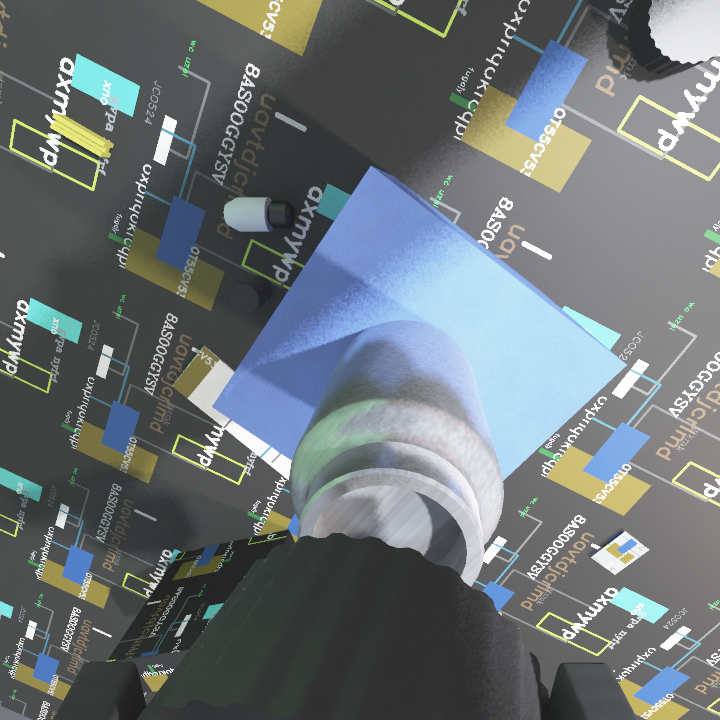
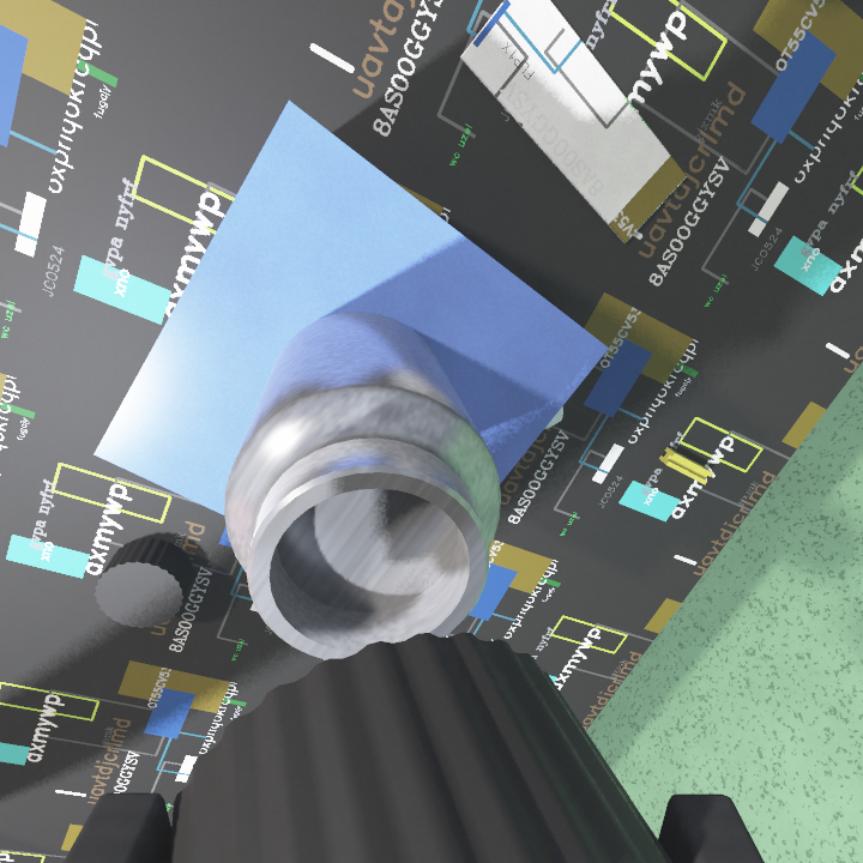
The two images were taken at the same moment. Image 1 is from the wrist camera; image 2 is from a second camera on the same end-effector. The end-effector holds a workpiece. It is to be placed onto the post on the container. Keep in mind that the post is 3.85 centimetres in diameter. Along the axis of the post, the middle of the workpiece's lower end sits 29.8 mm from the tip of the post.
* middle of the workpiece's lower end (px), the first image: [375, 671]
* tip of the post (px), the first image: [388, 550]
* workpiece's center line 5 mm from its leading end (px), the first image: [364, 706]
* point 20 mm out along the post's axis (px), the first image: [379, 640]
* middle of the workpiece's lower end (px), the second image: [385, 787]
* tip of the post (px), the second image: [372, 576]
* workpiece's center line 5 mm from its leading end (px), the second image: [398, 832]
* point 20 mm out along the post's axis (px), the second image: [379, 676]
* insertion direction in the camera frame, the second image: [-0.14, -0.39, 0.91]
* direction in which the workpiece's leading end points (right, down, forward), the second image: [-0.34, -0.41, 0.85]
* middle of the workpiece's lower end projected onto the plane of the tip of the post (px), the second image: [373, 608]
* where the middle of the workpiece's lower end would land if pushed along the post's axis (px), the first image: [389, 524]

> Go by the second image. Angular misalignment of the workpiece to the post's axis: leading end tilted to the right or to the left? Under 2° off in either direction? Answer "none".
left

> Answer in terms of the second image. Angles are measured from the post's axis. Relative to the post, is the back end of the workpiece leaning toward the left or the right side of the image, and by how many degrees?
Toward the right side, 11 degrees

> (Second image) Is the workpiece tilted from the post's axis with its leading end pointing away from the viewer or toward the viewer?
toward

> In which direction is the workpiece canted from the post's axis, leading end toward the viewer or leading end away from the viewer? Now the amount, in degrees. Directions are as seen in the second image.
2° toward

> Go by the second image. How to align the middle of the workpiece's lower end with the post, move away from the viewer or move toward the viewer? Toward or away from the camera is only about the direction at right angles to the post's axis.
toward

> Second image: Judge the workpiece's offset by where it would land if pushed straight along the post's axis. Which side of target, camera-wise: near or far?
Far.

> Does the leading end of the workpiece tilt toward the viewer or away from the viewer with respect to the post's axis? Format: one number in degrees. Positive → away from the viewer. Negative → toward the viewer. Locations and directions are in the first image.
1
